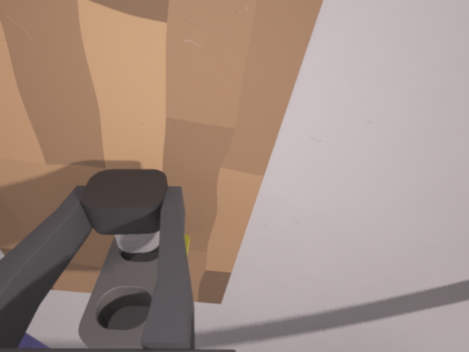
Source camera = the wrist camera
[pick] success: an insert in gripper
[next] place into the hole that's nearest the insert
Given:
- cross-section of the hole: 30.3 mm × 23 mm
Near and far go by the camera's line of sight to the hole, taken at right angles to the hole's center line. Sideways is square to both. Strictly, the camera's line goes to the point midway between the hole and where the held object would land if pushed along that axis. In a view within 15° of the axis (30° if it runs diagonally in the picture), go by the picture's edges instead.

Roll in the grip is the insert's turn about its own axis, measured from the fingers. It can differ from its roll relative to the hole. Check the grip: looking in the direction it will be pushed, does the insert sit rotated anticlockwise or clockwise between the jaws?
It sits rotated anticlockwise between the jaws.

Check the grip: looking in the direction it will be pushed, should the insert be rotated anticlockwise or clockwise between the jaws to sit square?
It should be rotated clockwise between the jaws.

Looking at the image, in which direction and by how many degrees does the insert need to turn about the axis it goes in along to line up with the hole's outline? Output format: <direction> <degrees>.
clockwise 5

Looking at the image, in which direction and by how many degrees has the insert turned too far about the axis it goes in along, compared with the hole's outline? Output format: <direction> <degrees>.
counterclockwise 5

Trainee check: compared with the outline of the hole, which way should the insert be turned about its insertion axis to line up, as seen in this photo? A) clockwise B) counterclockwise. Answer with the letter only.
A
